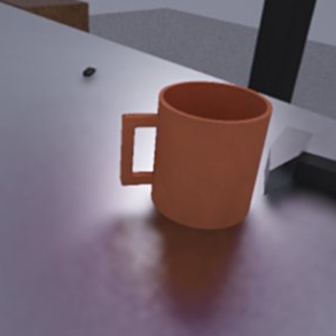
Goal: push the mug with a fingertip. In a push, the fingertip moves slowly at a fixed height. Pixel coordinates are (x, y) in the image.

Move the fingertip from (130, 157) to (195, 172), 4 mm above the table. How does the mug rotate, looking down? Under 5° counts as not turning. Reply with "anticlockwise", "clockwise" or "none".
clockwise
